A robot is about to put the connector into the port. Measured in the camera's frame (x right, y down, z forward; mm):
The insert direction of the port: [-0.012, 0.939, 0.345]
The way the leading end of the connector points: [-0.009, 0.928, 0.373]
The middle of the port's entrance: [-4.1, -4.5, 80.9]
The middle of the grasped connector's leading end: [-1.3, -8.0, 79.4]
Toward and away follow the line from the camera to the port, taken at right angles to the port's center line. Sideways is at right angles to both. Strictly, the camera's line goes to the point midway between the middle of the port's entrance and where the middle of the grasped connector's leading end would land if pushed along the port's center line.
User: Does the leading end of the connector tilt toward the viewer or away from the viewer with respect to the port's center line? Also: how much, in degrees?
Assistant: away, 2°
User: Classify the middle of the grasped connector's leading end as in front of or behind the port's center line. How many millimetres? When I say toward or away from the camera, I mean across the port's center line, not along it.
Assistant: 0 mm
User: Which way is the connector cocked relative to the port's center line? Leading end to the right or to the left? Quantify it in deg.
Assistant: 0°
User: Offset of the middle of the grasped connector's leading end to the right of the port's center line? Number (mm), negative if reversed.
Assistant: 3
